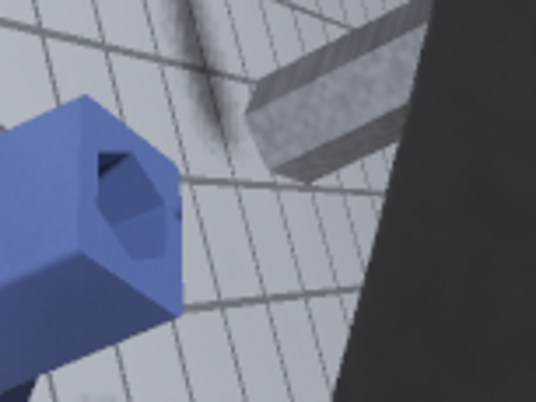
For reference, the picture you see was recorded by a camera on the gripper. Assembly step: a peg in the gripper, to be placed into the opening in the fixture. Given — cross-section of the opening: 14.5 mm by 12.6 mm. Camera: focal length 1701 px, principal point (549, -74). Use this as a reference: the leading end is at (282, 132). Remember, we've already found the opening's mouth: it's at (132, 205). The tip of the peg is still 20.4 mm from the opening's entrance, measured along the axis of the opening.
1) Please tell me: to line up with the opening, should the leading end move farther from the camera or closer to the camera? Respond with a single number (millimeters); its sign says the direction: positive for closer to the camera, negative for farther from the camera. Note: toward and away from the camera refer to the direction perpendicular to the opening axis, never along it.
-1.3
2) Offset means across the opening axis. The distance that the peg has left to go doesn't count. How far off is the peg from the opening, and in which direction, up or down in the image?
0.7 mm up
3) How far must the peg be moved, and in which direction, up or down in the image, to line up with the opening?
0.7 mm down
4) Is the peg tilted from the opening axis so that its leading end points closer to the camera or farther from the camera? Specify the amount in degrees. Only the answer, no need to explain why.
11° farther
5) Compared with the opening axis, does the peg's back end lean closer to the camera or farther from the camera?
closer
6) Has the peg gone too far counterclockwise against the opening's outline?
No
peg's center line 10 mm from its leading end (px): (353, 96)
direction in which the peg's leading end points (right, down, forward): [-0.82, 0.42, 0.39]
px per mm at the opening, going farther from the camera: 4.5
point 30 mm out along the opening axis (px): (365, 102)
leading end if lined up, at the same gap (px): (289, 136)
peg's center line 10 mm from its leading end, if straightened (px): (362, 96)
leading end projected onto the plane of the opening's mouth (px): (124, 201)
